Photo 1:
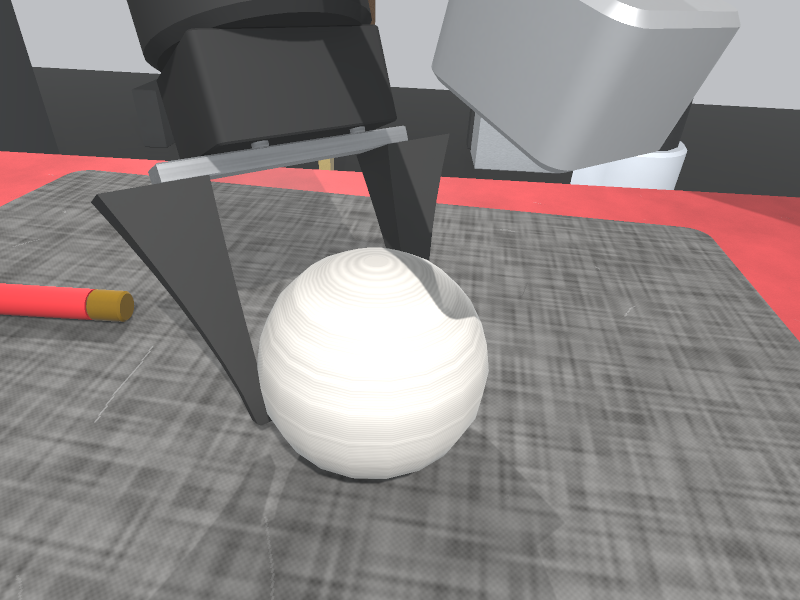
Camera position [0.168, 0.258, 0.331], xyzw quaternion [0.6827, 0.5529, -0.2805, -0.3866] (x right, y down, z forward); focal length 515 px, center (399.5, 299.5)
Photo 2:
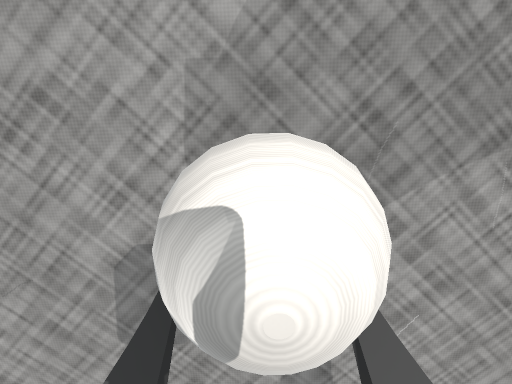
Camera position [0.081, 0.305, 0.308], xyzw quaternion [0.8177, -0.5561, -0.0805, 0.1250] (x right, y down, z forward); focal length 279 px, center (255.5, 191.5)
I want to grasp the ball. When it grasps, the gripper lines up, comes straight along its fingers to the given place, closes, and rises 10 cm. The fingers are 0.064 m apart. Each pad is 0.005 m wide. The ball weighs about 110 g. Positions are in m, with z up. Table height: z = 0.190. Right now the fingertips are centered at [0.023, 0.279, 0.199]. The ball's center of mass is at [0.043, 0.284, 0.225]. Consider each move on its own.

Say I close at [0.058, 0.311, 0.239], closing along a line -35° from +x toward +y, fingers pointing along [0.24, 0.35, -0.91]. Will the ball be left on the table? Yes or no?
Yes

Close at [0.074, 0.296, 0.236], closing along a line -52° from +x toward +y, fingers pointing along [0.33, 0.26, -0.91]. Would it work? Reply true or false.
false
